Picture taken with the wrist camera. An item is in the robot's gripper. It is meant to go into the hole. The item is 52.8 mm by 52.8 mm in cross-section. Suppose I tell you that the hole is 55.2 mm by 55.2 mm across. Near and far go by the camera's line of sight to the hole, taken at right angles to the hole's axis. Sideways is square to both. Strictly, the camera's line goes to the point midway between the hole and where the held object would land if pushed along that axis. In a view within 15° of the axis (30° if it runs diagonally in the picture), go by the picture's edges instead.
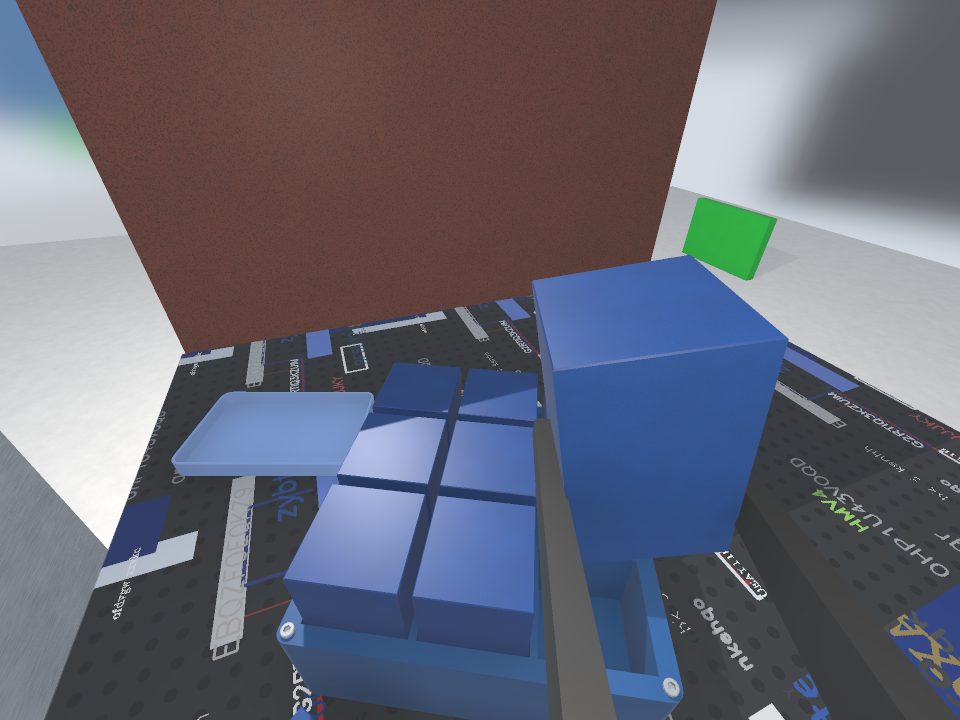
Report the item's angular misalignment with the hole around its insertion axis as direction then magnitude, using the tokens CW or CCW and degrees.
CCW 7

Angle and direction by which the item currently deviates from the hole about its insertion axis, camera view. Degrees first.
7° counterclockwise

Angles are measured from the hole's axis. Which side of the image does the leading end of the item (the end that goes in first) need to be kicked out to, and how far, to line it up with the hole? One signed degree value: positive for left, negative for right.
10°

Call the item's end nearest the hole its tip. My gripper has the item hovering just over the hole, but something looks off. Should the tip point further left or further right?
Further left.

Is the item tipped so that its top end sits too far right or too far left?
left

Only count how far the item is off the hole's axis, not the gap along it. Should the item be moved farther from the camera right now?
No

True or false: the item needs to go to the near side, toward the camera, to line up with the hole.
True

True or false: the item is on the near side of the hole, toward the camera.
False
